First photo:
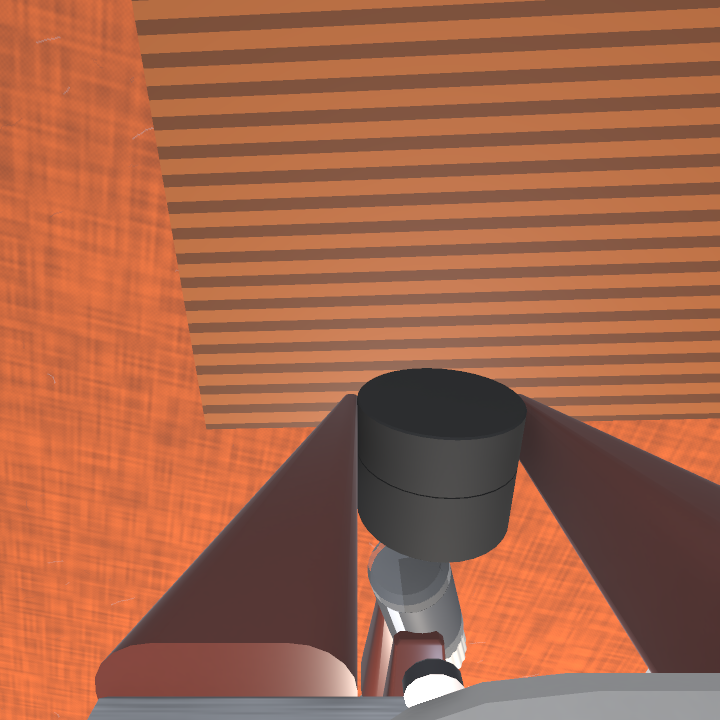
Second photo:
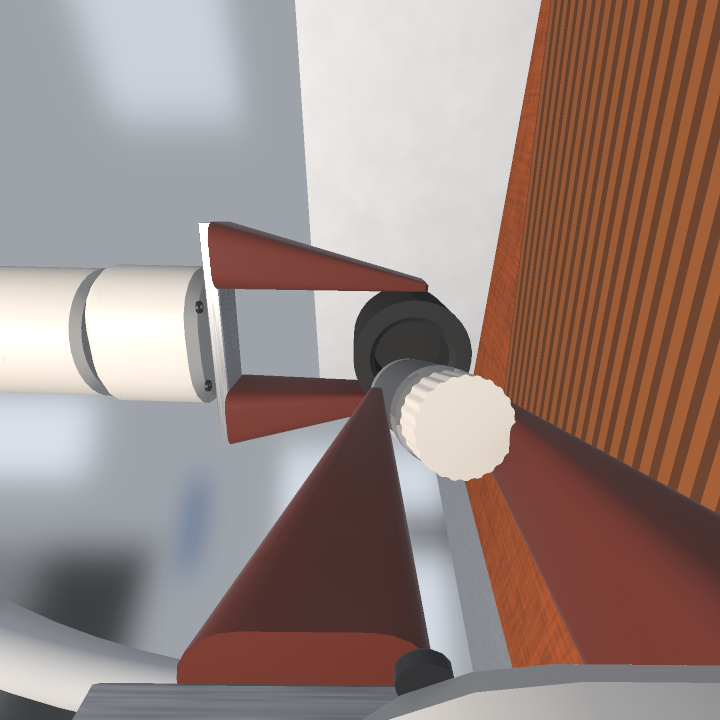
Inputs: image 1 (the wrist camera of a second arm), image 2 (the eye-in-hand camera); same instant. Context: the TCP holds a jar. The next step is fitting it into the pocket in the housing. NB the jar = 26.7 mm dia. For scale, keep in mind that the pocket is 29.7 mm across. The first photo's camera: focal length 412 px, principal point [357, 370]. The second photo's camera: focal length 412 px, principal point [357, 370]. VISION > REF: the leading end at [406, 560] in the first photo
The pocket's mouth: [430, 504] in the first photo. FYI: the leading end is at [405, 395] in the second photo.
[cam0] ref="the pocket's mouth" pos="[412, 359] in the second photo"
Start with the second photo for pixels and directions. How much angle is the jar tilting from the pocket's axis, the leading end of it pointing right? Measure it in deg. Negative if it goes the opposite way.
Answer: -13
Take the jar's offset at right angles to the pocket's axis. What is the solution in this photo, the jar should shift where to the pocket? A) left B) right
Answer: B
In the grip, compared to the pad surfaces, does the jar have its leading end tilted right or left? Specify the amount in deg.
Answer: left, 9°
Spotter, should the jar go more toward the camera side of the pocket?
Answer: Yes
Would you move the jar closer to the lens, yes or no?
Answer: Yes
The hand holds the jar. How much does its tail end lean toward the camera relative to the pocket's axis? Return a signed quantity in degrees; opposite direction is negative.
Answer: 11
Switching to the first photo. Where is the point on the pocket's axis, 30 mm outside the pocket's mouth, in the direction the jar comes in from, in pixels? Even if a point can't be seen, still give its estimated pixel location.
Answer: [425, 576]
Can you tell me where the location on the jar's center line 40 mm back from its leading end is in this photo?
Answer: [427, 626]
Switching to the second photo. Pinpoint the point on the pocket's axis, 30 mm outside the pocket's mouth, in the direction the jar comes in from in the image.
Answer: [424, 388]
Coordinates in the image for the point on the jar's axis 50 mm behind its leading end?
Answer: [462, 426]
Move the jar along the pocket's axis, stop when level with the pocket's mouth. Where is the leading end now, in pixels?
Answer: [400, 377]
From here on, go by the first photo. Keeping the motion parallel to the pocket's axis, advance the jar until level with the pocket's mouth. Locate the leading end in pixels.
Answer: [408, 514]
